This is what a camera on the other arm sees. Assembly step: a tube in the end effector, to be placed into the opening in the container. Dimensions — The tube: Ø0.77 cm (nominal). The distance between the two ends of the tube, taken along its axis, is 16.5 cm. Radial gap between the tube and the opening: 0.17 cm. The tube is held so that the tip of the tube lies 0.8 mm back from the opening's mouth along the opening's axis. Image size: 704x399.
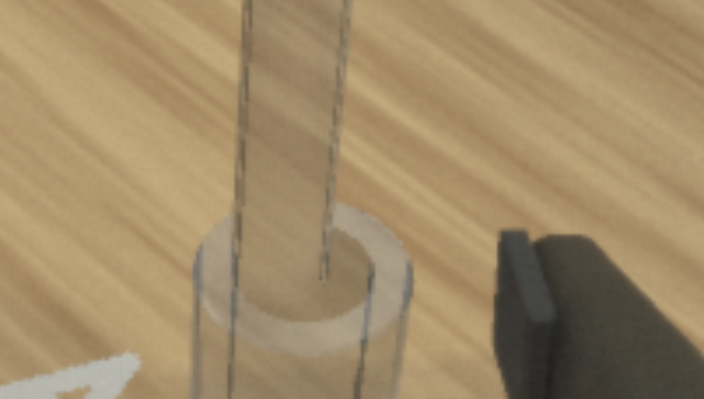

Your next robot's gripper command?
Shift the tube 2 mm right. Then slide it straight in.
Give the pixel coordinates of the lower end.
(279, 269)
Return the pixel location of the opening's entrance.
(303, 270)
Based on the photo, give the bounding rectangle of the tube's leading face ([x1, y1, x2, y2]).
[230, 235, 328, 305]
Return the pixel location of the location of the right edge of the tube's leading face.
(328, 273)
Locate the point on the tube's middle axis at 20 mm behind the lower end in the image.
(292, 79)
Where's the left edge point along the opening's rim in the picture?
(233, 265)
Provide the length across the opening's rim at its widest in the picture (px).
141 px
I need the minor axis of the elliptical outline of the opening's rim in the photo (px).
100 px
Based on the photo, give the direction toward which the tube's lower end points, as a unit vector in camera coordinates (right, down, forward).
[0.00, 0.68, 0.73]
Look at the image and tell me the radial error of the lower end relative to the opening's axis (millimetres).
2 mm
